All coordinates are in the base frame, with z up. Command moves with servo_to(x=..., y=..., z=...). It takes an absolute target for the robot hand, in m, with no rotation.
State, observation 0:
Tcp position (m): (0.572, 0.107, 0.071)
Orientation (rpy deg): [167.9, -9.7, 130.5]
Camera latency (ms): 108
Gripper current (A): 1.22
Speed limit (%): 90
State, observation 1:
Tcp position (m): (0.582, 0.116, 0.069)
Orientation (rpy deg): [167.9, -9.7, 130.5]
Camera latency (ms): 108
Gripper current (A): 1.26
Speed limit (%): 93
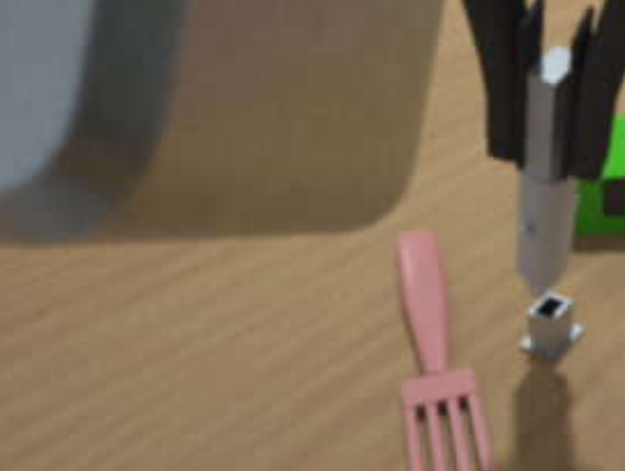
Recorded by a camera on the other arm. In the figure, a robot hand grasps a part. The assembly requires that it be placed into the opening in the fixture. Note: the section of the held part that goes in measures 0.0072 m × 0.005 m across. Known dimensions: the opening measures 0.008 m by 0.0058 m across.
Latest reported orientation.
[167.9, -9.7, 130.5]
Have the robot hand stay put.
servo_to(x=0.582, y=0.116, z=0.069)
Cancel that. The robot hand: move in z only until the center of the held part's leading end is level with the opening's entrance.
servo_to(x=0.582, y=0.116, z=0.062)
